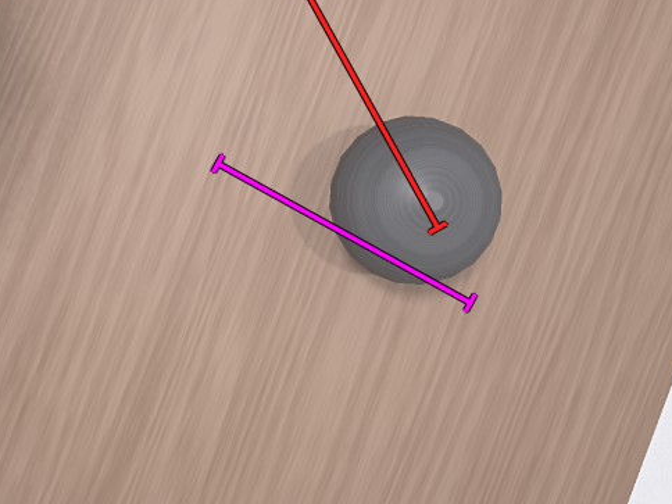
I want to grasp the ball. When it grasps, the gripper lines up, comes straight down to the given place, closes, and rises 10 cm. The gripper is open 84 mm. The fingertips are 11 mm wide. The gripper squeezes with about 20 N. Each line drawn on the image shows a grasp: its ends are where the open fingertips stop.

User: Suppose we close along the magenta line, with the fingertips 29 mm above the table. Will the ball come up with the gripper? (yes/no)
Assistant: no
